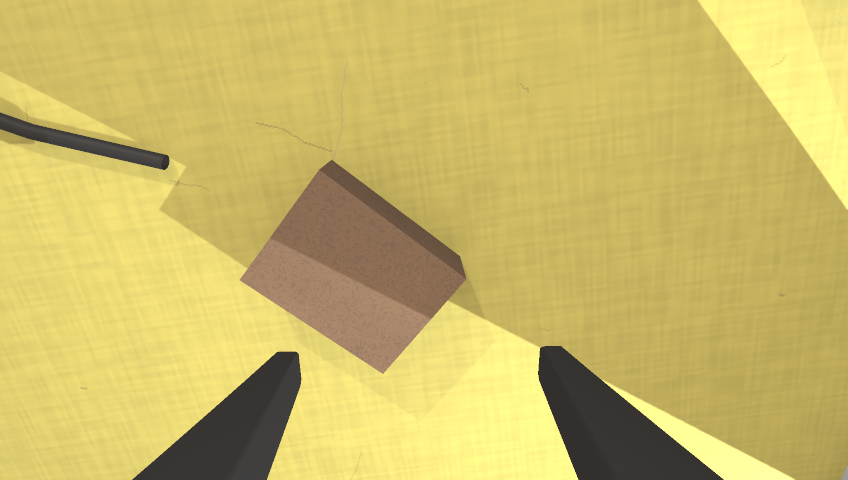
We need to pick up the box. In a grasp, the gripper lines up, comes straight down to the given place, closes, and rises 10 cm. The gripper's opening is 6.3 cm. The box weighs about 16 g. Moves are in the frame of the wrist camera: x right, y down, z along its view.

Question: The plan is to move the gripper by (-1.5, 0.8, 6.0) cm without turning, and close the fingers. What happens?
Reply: It slips out as the fingers close.

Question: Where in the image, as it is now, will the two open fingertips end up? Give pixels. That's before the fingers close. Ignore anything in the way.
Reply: (303, 345) and (462, 342)

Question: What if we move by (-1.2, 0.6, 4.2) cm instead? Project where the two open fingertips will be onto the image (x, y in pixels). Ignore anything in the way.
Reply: (298, 351) and (475, 347)

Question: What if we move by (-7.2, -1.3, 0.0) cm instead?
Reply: (25, 315) and (266, 310)

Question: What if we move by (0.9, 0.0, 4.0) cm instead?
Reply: (357, 334) and (536, 330)

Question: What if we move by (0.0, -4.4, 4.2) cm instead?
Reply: (332, 208) and (509, 205)

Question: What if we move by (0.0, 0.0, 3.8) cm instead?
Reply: (330, 335) and (511, 332)

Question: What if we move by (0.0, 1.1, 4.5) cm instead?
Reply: (333, 361) and (507, 358)

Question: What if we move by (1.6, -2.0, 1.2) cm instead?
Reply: (367, 285) and (583, 281)
